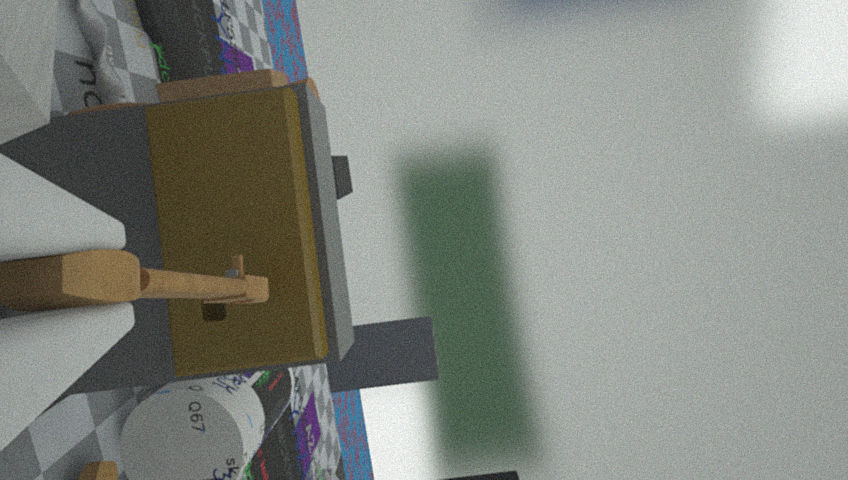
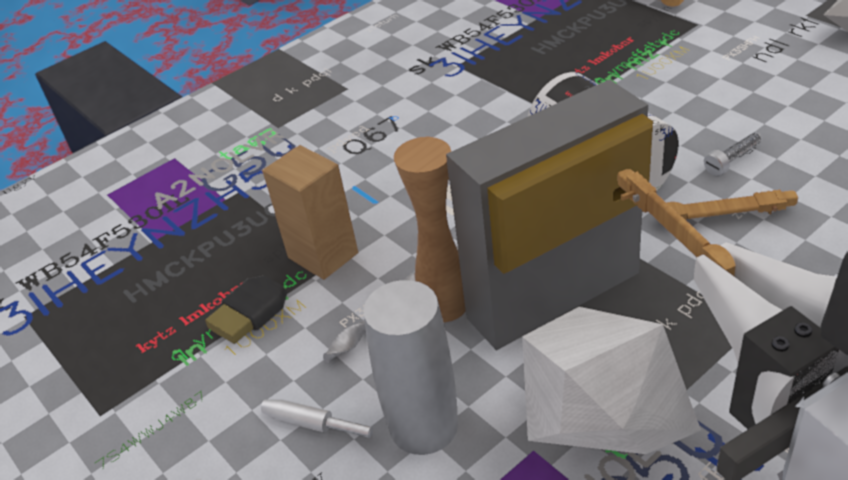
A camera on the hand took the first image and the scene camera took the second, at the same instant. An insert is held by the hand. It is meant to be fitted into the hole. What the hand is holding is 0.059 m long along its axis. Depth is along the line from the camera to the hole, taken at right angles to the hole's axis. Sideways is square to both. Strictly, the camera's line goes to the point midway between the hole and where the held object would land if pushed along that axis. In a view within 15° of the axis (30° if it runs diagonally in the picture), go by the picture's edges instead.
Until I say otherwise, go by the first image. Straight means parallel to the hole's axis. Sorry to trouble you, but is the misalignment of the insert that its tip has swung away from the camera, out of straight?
Yes
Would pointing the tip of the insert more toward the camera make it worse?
No
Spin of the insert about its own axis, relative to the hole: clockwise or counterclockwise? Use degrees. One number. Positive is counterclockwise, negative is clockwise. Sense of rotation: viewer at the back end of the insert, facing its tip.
0
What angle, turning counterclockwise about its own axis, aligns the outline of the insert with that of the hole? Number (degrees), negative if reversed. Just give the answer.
0
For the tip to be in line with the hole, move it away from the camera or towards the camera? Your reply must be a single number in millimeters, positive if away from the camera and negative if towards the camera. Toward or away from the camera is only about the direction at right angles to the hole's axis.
14
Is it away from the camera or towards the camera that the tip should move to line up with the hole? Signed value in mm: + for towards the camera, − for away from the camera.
-14
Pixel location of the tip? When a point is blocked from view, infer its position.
x=257, y=290
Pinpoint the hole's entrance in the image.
x=213, y=308
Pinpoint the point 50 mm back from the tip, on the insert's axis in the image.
x=99, y=281
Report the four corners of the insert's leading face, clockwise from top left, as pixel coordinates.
x=247, y=282, x=266, y=279, x=267, y=299, x=248, y=301
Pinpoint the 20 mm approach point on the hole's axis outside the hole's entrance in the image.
x=162, y=325
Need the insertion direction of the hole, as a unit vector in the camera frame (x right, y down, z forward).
[0.02, 0.02, 1.00]
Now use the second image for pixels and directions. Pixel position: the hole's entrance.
x=619, y=193
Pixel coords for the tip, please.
x=623, y=175
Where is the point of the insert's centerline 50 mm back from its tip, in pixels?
x=711, y=257
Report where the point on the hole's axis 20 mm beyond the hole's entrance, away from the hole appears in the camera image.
x=657, y=222
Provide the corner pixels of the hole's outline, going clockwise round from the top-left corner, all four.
x=613, y=190, x=626, y=183, x=625, y=196, x=612, y=203
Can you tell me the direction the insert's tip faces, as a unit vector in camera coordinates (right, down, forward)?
[-0.38, -0.56, 0.74]
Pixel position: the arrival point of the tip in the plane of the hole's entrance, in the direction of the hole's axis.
x=613, y=168
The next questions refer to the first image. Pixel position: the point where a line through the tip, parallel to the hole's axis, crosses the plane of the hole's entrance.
x=265, y=287
